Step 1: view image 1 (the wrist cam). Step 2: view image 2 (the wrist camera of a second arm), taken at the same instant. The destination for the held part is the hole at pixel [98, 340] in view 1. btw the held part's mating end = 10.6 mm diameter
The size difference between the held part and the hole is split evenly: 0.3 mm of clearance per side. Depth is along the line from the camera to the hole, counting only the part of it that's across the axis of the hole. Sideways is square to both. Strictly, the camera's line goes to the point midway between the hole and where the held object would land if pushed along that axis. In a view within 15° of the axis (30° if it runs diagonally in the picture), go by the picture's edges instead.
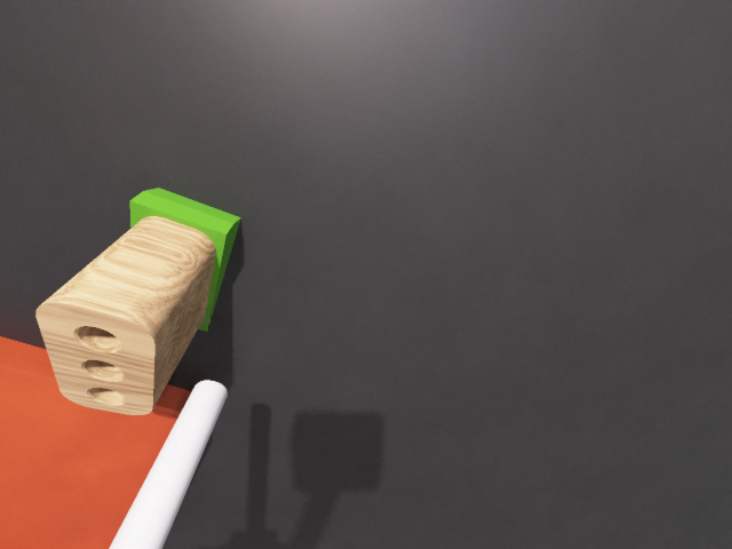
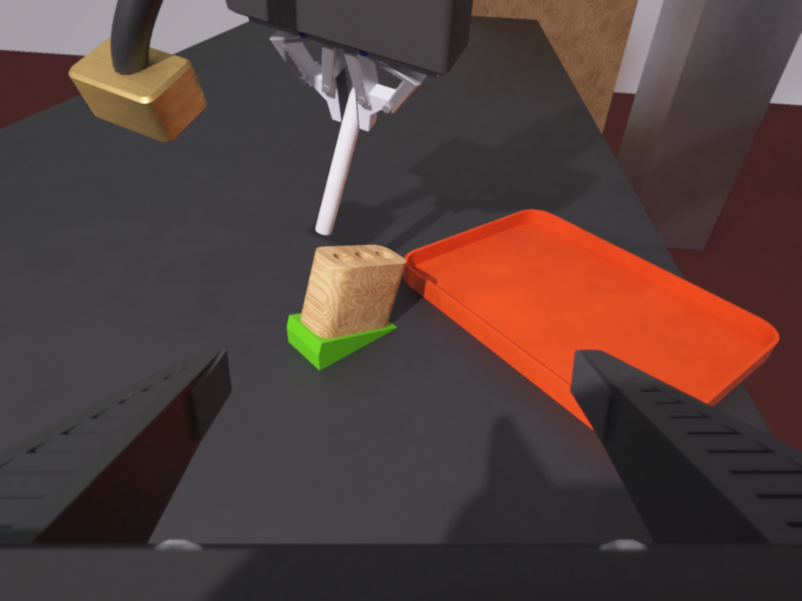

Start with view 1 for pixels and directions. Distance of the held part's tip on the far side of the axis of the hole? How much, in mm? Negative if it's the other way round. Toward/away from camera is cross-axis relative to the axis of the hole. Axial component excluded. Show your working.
View 1: tip at [212, 388], hole at [98, 340]
View 2: tip at [323, 232], hole at [342, 256]
Let g be the gap along the axis, d the offset away from view 1's camera, and s the offset to the right in view 1
s ≈ 35.2 mm
In view 1 it looks -0.6 mm out along the axis: 0.88 g + 0.47 d - 0.08 s = -0.6
In view 2 it looks -16.0 mm across the axis (right is positive): 0.87 d - 0.49 s = -16.0
Solving: g = 1.8 mm, d = 1.4 mm
=> +1.4
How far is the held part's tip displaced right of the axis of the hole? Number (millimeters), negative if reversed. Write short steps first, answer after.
Tip at [212, 388], hole at [98, 340]
Gap along the axis ≈ 1.7 mm
Pushed straight in, it lands at [214, 383]
Its miss has a component of 123.9 px right
Scale that way ≈ 3.52 px/mm
Offset = 123.9 / 3.52 = 35.2 mm
=> +35.2
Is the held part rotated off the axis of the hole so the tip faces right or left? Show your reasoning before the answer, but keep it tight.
Tip at [212, 388]
30 mm back along its center line: [161, 494]
If it were straight, that would be at [166, 495]
The difference has a component of 4.5 px left
At about 4.12 px/mm, that's 4.5 / 4.12 = 1.1 mm
Its rear end leans asin(1.1 / 30) = 2° that way, so its tip points right
=> Right
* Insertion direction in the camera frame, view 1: [0.00, -0.63, 0.78]
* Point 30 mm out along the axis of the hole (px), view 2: [354, 208]
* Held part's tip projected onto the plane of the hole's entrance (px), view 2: [322, 234]
